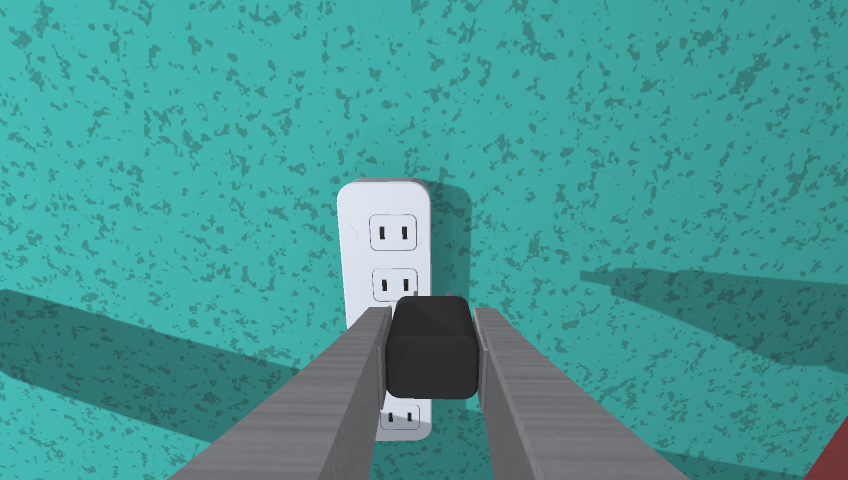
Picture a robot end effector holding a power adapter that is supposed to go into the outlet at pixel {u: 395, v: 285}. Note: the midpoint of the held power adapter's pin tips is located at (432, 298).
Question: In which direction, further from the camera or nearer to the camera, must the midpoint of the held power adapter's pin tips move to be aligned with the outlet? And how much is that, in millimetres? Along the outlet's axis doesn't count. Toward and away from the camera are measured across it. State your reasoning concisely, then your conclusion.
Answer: Tip at (432, 298), outlet at (395, 285)
Gap along the axis ≈ 61.0 mm
Pushed straight in, it lands at (429, 248)
Its miss has a component of 39.3 px nearer to the camera
Scale that way ≈ 1.61 px/mm
Offset = 39.3 / 1.61 = 24.4 mm
Answer: further, 24.4 mm

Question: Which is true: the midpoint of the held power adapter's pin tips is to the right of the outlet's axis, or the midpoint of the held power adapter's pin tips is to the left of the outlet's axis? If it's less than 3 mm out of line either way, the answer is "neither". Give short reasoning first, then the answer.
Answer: Tip at (432, 298), outlet at (395, 285)
Gap along the axis ≈ 61.0 mm
Pushed straight in, it lands at (429, 248)
Its miss has a component of 30.9 px to the right
Scale that way ≈ 1.72 px/mm
Offset = 30.9 / 1.72 = 18.0 mm
Answer: right

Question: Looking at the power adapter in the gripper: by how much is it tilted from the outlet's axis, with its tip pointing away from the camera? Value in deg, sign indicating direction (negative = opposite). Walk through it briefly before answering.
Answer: If it were straight, the power adapter would be seen about 27° from end-on
It's seen about 23° from end-on
Its rear end leans 27 - 23 = 4° nearer to the camera, so its tip points further from the camera
Answer: 4

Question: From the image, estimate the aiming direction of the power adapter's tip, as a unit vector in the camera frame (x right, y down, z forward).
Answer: [0.02, -0.20, 0.98]

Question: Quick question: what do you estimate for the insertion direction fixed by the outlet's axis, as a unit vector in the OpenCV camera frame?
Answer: [0.00, -0.27, 0.96]

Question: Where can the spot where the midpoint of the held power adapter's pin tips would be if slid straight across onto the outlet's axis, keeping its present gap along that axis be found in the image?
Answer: (382, 348)

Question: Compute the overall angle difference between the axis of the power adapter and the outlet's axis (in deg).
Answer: 5 degrees
